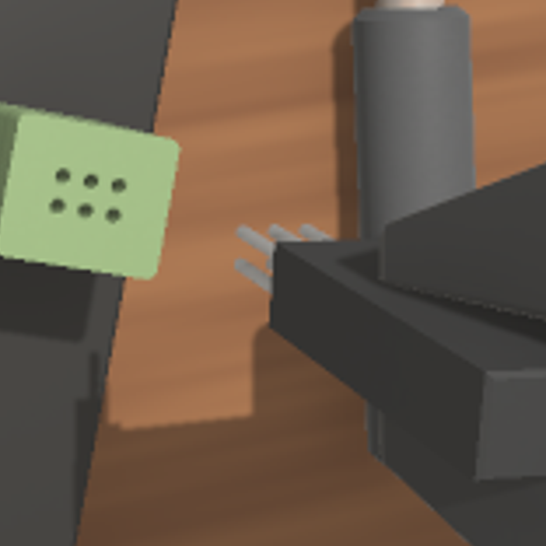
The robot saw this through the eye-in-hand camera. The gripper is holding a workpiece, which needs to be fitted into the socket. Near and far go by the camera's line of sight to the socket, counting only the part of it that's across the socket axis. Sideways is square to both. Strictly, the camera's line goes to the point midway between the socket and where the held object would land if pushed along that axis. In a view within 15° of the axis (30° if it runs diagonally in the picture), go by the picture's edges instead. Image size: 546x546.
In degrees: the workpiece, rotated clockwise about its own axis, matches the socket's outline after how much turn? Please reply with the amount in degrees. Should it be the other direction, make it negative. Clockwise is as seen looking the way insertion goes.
11
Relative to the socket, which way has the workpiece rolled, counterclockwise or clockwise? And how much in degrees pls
11 deg counterclockwise
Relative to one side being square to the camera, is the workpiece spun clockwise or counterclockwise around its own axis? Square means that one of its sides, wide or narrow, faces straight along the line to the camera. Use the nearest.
Counterclockwise
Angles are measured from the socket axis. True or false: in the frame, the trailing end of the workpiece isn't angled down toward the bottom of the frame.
False
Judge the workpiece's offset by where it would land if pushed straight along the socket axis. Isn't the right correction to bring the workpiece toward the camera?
Yes
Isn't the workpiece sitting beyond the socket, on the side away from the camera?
Yes
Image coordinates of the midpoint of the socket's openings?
(88, 197)
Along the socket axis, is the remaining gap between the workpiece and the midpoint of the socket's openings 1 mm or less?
No
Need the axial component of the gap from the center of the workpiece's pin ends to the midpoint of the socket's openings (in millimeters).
13
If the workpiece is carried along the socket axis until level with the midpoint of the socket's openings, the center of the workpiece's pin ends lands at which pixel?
(192, 218)
